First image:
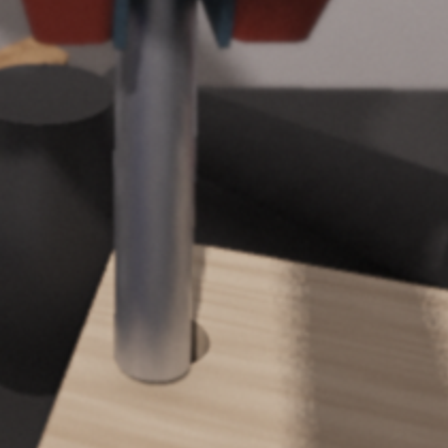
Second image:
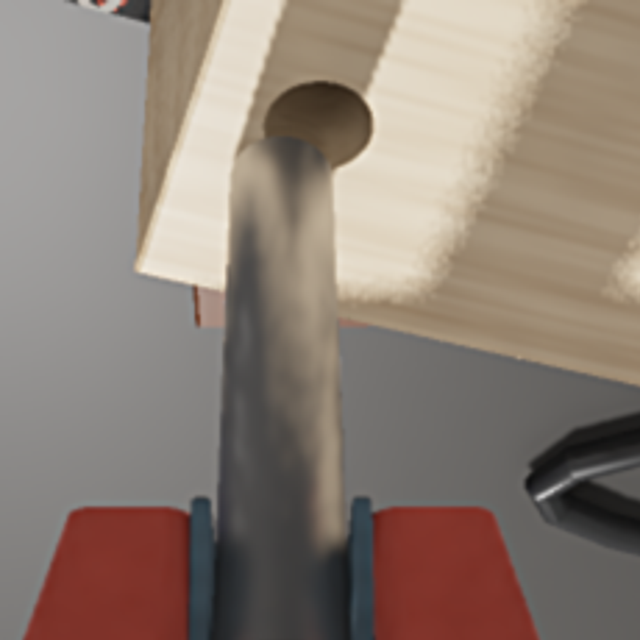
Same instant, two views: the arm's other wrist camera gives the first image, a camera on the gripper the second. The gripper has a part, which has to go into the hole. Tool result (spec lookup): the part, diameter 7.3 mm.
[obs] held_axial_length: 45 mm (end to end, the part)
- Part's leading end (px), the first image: (151, 357)
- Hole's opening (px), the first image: (171, 338)
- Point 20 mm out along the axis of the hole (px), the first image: (181, 161)
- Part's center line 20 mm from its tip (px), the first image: (154, 158)
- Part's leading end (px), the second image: (281, 182)
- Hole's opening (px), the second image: (318, 127)
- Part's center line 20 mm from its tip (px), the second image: (281, 369)
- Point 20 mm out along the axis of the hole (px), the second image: (325, 348)
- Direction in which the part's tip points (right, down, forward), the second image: [0.00, -0.77, 0.63]
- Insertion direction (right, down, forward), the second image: [-0.01, -0.86, 0.52]
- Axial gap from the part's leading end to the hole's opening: 1 mm
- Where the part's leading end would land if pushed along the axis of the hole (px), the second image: (281, 172)
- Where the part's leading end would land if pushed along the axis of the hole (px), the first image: (151, 366)

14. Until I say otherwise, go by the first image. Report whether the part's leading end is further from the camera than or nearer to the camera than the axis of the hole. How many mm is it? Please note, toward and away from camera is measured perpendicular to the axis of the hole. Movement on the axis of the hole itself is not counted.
4 mm nearer

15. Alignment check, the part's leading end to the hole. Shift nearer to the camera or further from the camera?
Further

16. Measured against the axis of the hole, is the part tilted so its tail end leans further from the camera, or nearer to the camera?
Further

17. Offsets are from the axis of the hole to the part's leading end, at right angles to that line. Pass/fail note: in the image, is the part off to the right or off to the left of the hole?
Off to the left

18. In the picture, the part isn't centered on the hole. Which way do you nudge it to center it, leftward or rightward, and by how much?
Rightward, 2 mm
